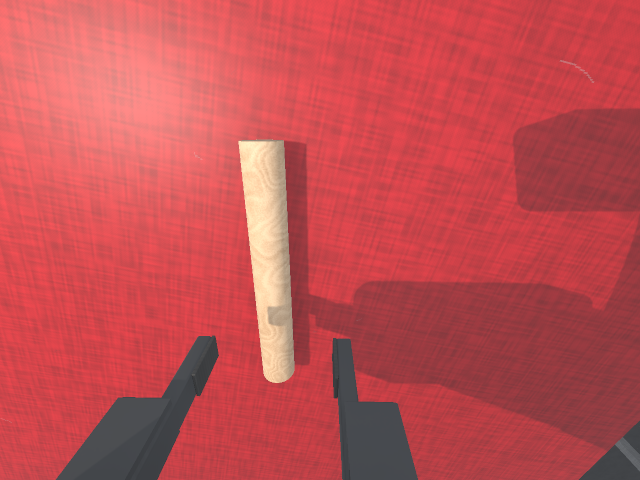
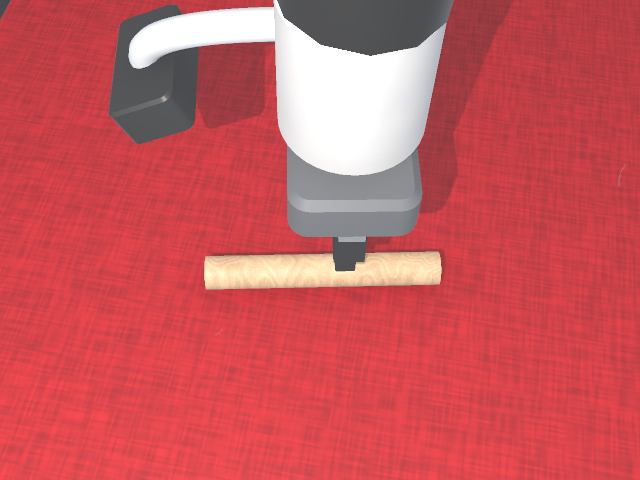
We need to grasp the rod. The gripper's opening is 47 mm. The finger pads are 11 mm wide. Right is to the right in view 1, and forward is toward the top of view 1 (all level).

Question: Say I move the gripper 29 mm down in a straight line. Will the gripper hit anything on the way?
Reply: No.
